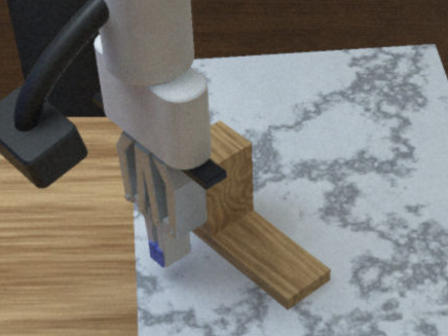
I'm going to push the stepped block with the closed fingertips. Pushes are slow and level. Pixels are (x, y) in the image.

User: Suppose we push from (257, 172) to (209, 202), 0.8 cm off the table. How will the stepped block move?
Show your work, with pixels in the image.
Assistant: In the image, it goes mostly left.
The center of mass is at (230, 204). Projected to the push's height, it's at (230, 225).
The push's line passes above the center of mass.
Pushing left, above the center of mass, turns it counterclockwise.
Answer: It slides, and turns counterclockwise by about 15° (seen from above).
